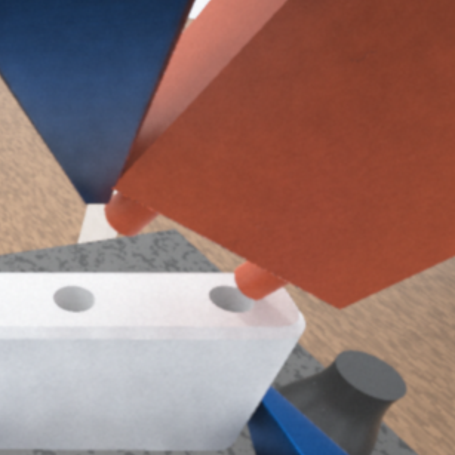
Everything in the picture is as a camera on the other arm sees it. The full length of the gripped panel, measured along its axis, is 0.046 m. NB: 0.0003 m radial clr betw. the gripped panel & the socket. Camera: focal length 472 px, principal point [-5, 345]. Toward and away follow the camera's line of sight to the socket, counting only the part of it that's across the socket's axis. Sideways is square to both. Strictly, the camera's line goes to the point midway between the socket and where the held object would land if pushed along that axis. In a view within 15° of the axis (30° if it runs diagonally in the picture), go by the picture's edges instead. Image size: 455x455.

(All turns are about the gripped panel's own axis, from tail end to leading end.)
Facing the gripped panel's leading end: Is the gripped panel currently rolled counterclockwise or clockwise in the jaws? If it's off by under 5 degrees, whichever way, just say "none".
none
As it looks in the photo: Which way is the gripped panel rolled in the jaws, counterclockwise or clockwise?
Clockwise
